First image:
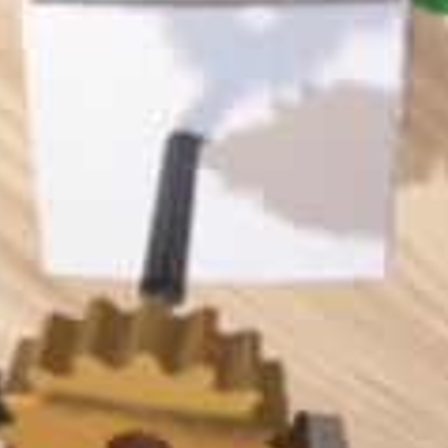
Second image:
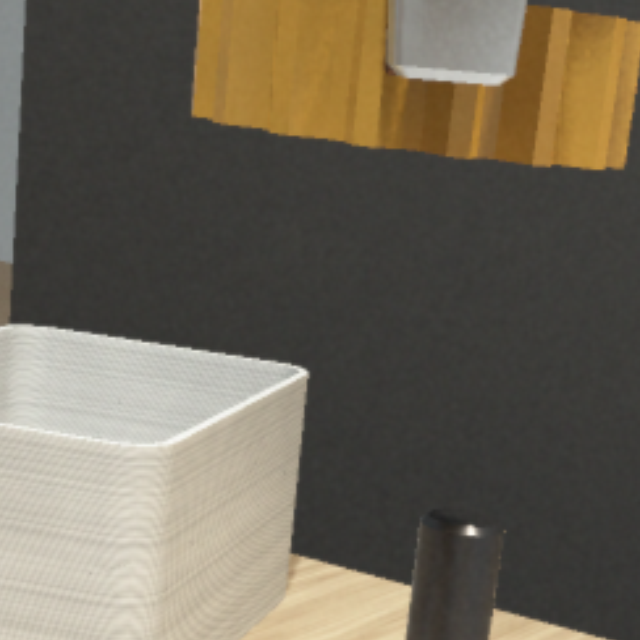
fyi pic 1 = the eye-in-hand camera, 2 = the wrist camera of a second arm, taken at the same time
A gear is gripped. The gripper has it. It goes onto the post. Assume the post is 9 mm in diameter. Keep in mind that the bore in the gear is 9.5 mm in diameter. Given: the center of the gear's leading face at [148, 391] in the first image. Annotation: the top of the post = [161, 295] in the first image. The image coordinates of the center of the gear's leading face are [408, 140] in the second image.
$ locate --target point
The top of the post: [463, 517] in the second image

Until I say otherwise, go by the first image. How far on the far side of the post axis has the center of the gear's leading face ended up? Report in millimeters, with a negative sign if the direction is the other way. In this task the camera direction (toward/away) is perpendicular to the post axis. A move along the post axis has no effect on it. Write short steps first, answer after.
The first image: leading end at [148, 391], post at [161, 295]
The second image: leading end at [408, 140], post at [463, 517]
Let g be the gap along the axis, d the offset away from the first image's camera, and s the offset to the right in the first image
s ≈ 0.0 mm
In the first image it looks 16.3 mm out along the axis: 0.64 g + 0.77 d = 16.3
In the second image it looks 36.1 mm out along the axis: 0.97 g + 0.05 d + 0.23 s = 36.1
Solving: g = 37.7 mm, d = -10.2 mm
=> -10.2

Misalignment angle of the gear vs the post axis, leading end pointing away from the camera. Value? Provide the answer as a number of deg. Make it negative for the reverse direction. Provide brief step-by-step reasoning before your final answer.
If it were straight, the gear would be seen about 46° from end-on
It's seen about 46° from end-on
Its back end leans 46 - 46 = 0°
=> 0
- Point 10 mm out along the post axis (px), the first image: [157, 328]
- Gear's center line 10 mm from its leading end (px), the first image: [141, 435]
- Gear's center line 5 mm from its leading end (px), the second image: [414, 87]
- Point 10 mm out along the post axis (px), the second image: [475, 425]
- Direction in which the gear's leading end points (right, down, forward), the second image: [-0.12, 0.94, 0.32]
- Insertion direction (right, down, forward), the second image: [-0.12, 0.94, 0.32]
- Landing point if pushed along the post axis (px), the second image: [366, 510]
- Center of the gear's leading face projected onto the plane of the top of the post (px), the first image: [167, 255]

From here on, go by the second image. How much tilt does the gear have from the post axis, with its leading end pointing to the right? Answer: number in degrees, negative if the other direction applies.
0
